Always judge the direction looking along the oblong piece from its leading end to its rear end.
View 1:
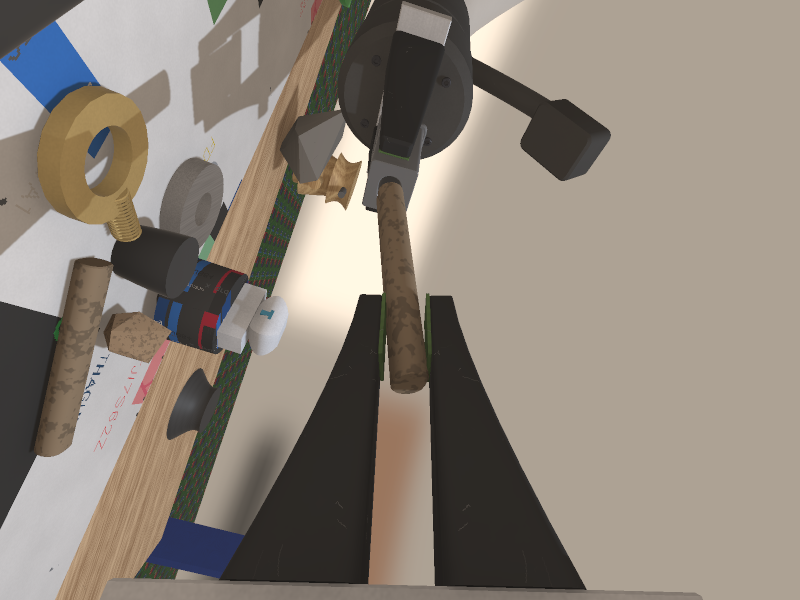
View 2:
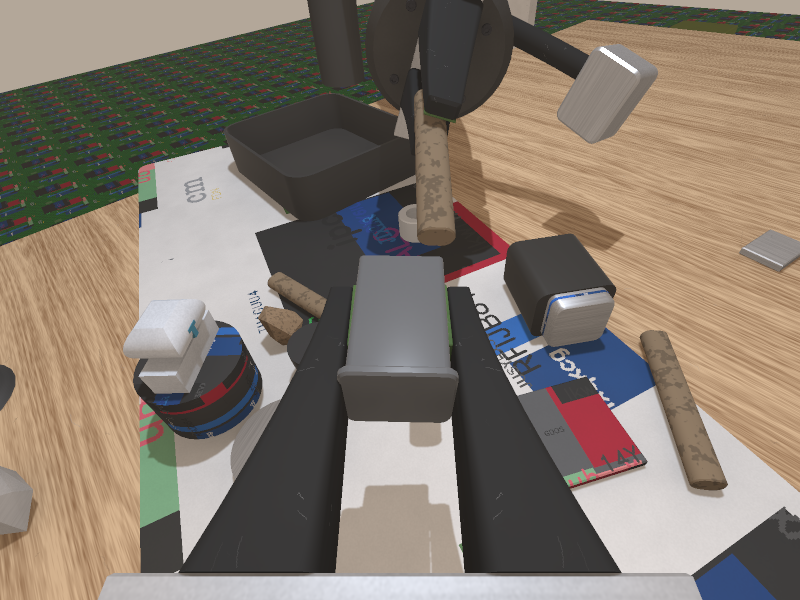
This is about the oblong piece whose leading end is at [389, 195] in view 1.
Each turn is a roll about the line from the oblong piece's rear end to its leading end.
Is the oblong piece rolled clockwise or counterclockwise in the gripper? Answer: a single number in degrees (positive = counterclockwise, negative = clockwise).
+12

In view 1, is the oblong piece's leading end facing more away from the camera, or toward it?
Away
